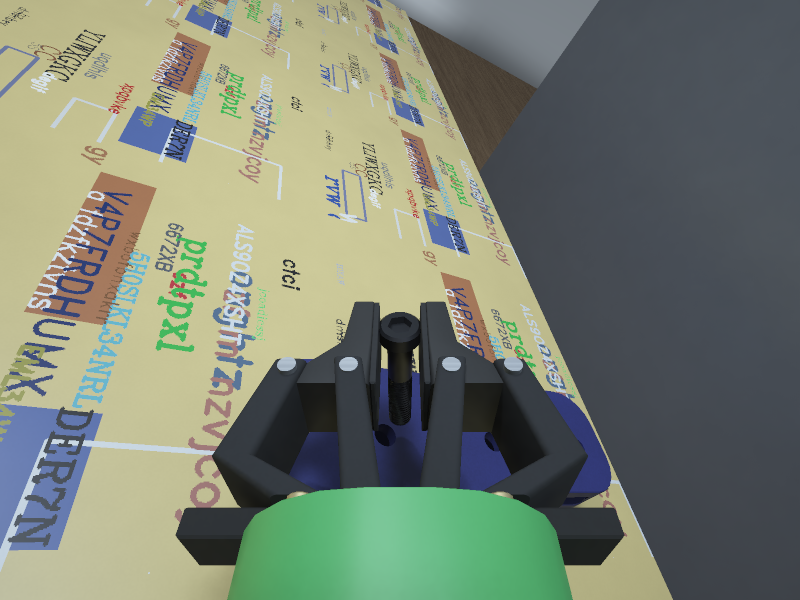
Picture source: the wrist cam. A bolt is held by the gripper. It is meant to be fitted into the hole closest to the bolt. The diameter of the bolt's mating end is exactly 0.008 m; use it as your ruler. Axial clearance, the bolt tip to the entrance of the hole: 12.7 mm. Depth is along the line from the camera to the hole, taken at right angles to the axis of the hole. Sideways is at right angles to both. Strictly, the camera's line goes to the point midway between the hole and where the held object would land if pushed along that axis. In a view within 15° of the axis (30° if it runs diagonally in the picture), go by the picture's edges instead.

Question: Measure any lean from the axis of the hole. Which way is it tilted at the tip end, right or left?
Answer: right
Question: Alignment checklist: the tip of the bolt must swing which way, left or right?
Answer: left
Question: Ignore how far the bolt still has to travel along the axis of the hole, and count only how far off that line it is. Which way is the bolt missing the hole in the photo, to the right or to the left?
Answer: It's missing it to the left.
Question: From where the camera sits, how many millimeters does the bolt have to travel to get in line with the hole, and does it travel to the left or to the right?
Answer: 0.8 mm, to the right
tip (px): [400, 416]
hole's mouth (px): [385, 434]
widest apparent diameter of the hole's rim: 24 px
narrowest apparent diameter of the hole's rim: 19 px
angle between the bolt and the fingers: 90 degrees
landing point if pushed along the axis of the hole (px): [384, 433]
